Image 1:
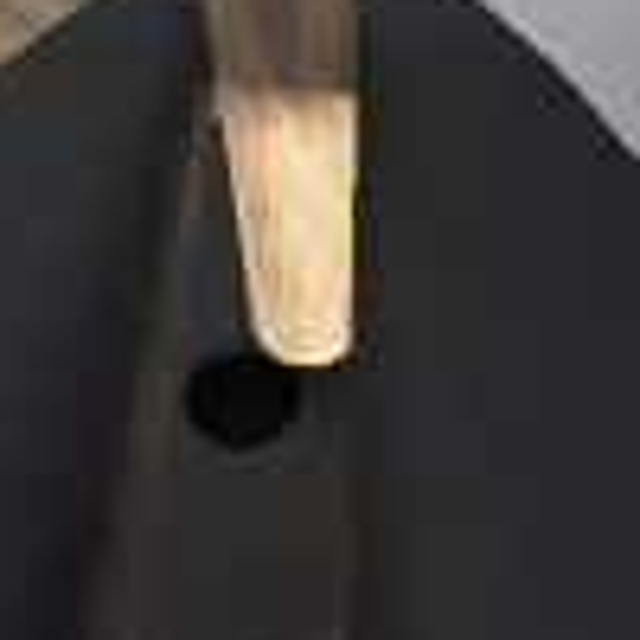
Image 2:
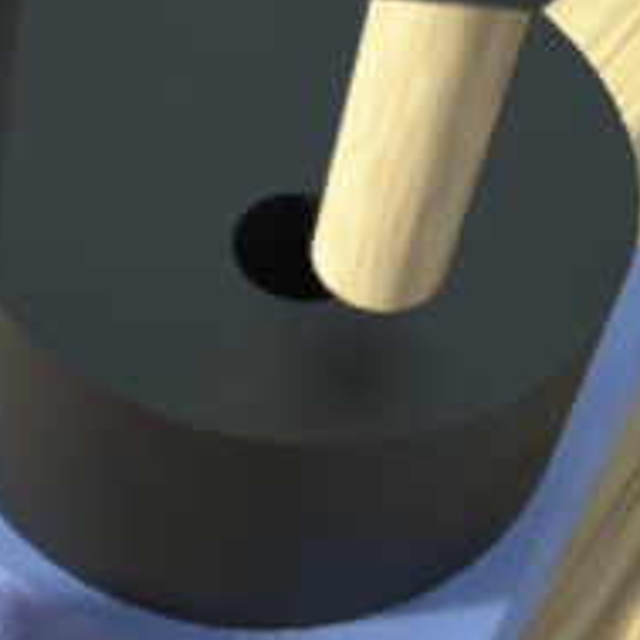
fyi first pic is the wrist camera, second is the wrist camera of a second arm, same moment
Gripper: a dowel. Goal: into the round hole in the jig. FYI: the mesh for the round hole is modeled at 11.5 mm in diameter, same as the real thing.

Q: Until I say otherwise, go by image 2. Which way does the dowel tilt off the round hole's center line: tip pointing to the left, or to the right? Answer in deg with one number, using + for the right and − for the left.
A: -1
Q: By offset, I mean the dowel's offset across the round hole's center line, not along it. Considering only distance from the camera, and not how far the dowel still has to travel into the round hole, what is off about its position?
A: It is too close to the camera
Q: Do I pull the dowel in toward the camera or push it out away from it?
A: Push it out away from the camera, 5 mm.
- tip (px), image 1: [308, 313]
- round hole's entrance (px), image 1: [242, 392]
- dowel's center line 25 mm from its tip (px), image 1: [297, 190]
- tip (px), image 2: [379, 255]
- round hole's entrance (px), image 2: [301, 246]
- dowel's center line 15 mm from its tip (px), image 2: [415, 129]
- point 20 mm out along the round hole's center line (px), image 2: [336, 80]
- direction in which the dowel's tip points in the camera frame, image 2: [-0.21, 0.70, 0.68]
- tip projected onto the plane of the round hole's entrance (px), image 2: [364, 314]
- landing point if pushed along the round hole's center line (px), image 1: [312, 344]
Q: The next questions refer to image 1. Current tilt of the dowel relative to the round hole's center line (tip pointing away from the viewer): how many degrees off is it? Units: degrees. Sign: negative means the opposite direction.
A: 0
